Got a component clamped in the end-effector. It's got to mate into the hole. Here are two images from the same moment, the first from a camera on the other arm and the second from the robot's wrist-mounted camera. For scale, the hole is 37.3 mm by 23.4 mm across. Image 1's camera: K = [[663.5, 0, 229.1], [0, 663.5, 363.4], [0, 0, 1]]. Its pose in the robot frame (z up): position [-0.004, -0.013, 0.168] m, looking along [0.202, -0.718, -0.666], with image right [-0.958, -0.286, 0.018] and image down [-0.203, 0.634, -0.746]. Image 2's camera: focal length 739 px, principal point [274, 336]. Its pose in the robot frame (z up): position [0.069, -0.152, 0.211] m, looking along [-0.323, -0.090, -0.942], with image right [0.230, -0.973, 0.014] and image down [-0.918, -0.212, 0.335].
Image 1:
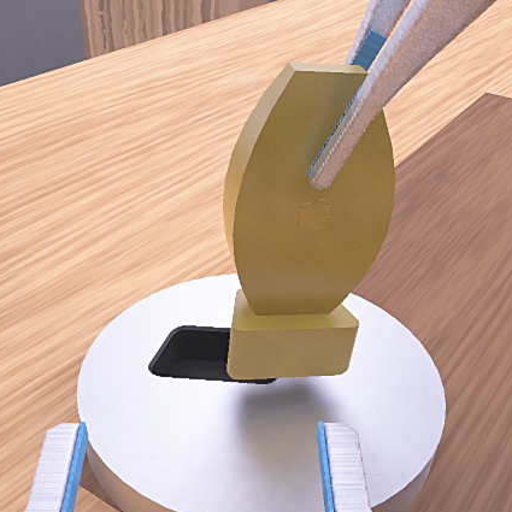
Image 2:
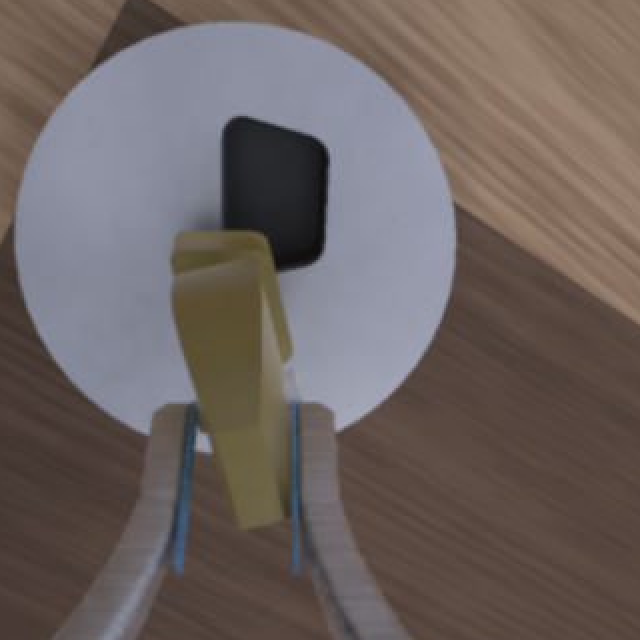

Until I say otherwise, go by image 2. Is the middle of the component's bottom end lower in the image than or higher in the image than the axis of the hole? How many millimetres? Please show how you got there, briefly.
Tip at [233, 291], hole at [274, 202]
Gap along the axis ≈ 8.6 mm
Pushed straight in, it lands at [235, 281]
Its miss has a component of 79.5 px down in the image
Scale that way ≈ 4.05 px/mm
Offset = 79.5 / 4.05 = 19.6 mm
Answer: lower, 19.6 mm
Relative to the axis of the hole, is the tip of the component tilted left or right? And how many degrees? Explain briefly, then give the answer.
Tip at [233, 291]
50 mm back along its center line: [242, 387]
If it were straight, that would be at [222, 372]
The difference has a component of 19.2 px right
At about 5.77 px/mm, that's 19.2 / 5.77 = 3.3 mm
Its back end leans asin(3.3 / 50) = 4° that way, so its tip points left
Answer: left, 4 degrees
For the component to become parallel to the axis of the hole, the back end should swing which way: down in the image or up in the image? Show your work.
Tip at [233, 291]
50 mm back along its center line: [242, 387]
If it were straight, that would be at [222, 372]
The difference has a component of 15.8 px down in the image
At about 5.32 px/mm, that's 15.8 / 5.32 = 3.0 mm
Its back end leans asin(3.0 / 50) = 3° that way, so its tip points up in the image
Answer: up
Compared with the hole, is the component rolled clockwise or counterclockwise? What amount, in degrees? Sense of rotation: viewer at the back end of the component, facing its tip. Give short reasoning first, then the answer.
Across its tip, its midline runs from [192, 301] to [274, 281]
Matched to the hole, that would run from [191, 291] to [275, 291]
So it's rolled about 14° counterclockwise
Answer: counterclockwise, 14 degrees
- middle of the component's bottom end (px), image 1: [281, 355]
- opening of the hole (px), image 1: [215, 352]
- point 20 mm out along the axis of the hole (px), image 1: [216, 300]
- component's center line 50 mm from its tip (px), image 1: [308, 191]
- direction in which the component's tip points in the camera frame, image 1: [-0.08, 0.78, 0.62]
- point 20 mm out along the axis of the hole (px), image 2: [275, 217]
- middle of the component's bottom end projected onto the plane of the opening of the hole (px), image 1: [279, 377]
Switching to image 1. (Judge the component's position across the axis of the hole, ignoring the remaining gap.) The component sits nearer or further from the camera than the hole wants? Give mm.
Nearer, 9.8 mm.
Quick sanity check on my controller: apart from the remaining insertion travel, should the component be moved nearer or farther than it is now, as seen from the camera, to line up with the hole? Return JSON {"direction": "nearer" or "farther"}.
{"direction": "farther"}
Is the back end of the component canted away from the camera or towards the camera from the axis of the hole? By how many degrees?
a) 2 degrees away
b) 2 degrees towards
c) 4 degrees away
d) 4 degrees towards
c
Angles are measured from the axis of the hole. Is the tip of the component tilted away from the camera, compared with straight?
No
